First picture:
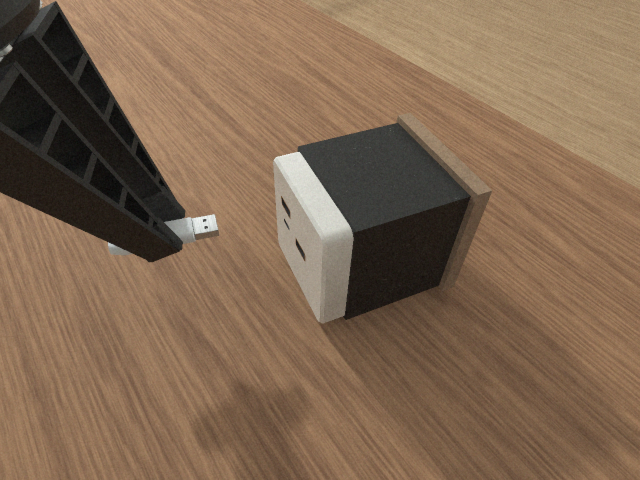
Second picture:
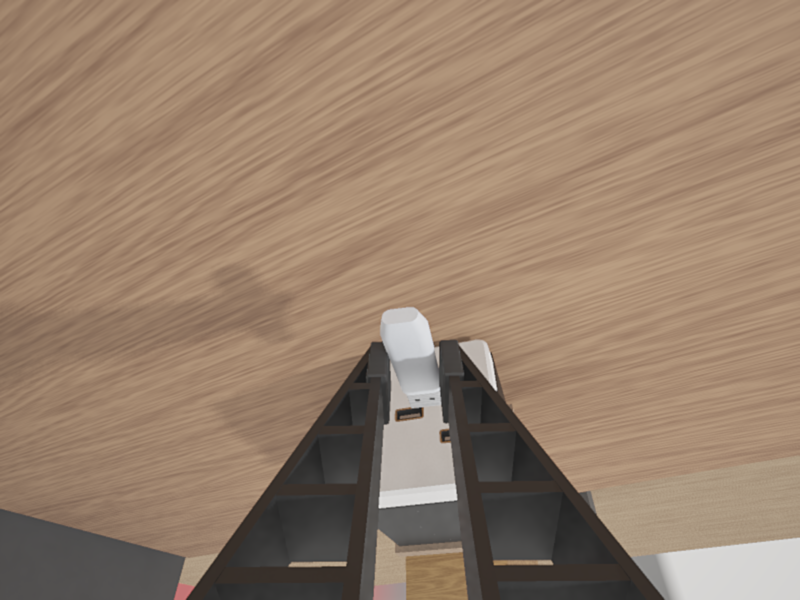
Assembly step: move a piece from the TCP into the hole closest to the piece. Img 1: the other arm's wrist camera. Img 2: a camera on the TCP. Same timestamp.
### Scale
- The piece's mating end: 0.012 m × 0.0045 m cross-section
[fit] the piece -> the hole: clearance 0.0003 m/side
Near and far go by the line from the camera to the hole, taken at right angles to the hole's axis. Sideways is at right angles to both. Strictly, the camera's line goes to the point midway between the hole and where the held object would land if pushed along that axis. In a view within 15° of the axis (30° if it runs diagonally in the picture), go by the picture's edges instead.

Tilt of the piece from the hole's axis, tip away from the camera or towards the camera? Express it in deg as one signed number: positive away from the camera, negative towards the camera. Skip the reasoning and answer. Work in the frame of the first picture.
-4
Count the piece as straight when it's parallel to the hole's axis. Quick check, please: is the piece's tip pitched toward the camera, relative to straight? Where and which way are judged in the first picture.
Yes
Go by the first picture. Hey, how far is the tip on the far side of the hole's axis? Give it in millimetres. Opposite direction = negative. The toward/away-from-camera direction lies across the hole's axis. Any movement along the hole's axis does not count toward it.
-4.4
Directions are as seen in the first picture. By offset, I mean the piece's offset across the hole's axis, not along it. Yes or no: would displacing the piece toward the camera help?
No
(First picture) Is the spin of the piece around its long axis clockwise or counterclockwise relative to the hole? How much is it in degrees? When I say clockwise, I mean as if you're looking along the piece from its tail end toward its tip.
0 degrees
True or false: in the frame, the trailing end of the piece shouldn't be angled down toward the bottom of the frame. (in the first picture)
False
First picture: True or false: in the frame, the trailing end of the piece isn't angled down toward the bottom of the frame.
True
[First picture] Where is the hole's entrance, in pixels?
[285, 207]
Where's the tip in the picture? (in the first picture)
[217, 224]
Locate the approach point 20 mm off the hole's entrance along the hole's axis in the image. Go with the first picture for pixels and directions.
[251, 217]
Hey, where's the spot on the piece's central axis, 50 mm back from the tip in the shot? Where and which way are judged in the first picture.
[114, 244]
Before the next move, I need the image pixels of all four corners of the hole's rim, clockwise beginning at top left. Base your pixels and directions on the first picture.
[281, 196], [289, 211], [290, 218], [282, 203]
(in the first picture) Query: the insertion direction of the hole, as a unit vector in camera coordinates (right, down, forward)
[0.91, -0.28, 0.29]
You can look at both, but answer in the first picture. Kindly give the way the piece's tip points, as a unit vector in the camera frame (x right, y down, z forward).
[0.95, -0.20, 0.23]
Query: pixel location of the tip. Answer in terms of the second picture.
[427, 401]
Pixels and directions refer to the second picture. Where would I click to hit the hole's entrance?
[455, 434]
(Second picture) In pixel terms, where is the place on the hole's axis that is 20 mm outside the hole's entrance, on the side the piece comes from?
[444, 413]
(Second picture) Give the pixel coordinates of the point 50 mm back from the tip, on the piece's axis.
[401, 320]
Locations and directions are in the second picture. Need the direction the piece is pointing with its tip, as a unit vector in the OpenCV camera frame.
[0.19, 0.64, 0.75]
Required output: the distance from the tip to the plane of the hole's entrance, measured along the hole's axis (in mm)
38.7 mm
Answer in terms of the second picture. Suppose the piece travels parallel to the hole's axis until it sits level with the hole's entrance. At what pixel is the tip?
[450, 443]
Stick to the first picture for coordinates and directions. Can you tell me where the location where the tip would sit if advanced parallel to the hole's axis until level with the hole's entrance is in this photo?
[287, 205]
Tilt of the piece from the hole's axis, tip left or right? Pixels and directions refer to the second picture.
left
